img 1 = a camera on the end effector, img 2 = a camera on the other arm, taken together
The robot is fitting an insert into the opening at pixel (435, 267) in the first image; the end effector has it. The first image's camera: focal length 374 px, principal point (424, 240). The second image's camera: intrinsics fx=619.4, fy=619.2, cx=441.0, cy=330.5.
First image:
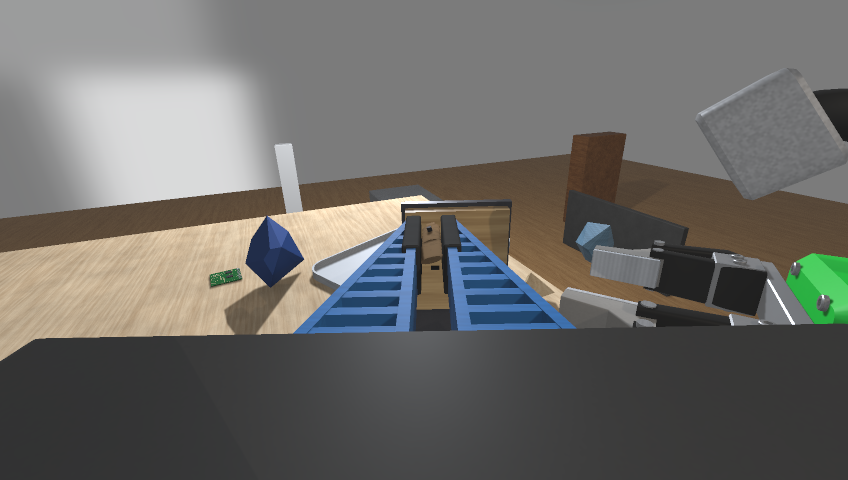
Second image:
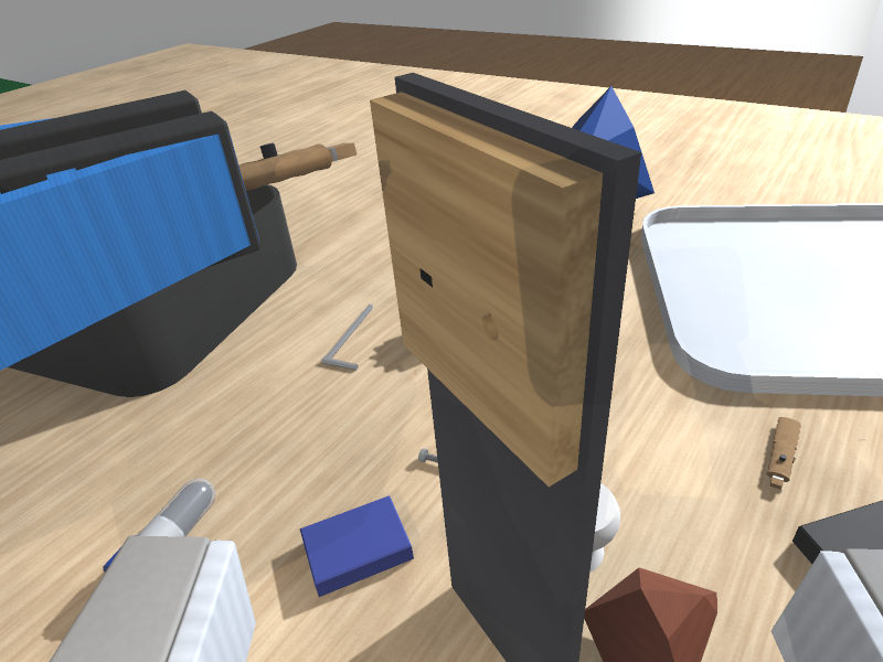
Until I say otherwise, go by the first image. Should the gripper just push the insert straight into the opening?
Not yet. Turn the insert 15 degrees clockwise, as seen from its tail end. Move the insert 1 mm right and 28 mm away from the camera. Then guide it straight in.
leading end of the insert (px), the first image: (431, 224)
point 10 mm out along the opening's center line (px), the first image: (435, 276)
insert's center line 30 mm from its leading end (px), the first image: (431, 249)
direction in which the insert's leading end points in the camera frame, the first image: [0.01, -0.37, 0.93]
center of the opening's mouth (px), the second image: (426, 277)
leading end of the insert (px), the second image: (351, 148)
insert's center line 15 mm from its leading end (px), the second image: (263, 172)
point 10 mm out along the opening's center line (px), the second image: (381, 295)
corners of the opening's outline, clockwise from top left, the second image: (420, 268), (431, 276), (432, 287), (421, 278)
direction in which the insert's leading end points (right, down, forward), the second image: [0.84, -0.36, 0.40]
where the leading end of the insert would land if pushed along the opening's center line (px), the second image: (406, 133)
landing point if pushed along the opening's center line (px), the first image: (430, 217)

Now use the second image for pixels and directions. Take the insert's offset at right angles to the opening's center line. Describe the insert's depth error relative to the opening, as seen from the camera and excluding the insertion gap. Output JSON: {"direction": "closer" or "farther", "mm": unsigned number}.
{"direction": "closer", "mm": 12}

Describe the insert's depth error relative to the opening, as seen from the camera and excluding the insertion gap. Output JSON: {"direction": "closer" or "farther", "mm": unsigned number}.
{"direction": "closer", "mm": 12}
